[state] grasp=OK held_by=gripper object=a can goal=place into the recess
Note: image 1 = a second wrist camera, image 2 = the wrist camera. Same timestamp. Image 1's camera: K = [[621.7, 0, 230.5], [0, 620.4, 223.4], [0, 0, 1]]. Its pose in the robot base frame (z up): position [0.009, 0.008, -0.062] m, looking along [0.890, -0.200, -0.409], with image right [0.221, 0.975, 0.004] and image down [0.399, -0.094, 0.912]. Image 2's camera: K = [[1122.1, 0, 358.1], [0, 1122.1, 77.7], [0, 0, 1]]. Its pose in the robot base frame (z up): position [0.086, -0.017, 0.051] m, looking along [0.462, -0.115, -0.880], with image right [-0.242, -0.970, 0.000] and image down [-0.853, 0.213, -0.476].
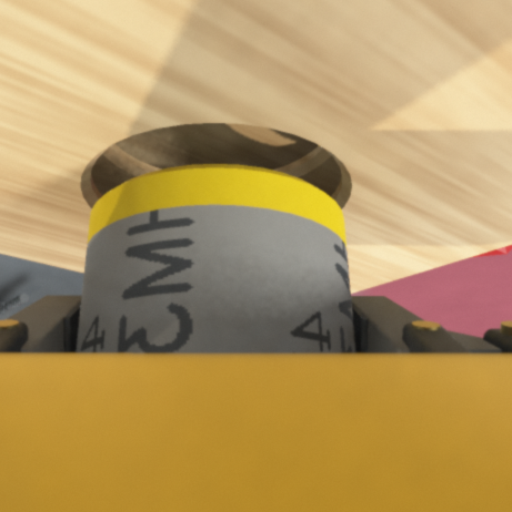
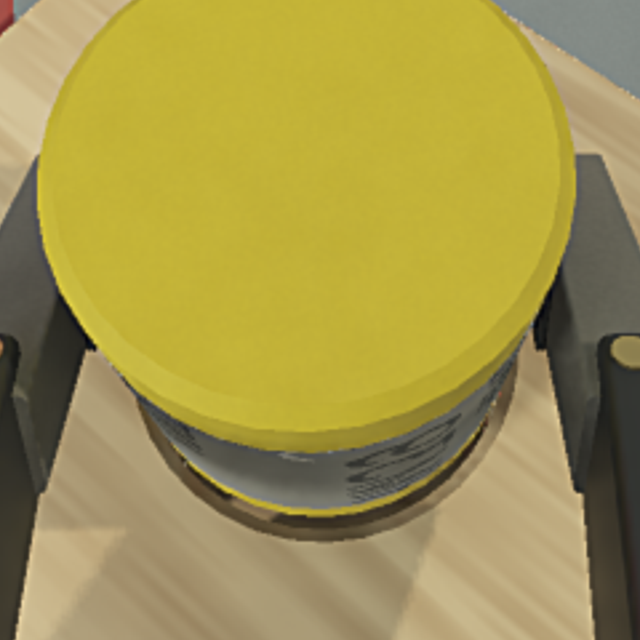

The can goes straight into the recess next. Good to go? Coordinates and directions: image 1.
Yes. It's lined up and straight, so guide it straight in.
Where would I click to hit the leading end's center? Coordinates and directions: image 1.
(217, 221)
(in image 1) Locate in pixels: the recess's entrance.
(216, 197)
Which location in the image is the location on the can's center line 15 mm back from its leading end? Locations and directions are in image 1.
(217, 283)
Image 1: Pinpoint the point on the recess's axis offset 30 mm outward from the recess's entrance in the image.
(216, 322)
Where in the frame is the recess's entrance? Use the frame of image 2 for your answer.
(324, 333)
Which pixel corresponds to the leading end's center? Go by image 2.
(322, 322)
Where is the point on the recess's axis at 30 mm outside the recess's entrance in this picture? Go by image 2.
(319, 273)
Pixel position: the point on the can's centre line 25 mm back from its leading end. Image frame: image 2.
(317, 270)
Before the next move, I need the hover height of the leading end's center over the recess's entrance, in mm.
6.2
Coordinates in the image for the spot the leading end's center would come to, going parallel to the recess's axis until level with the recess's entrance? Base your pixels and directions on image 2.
(323, 333)
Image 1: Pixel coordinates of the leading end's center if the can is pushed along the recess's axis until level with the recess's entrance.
(217, 197)
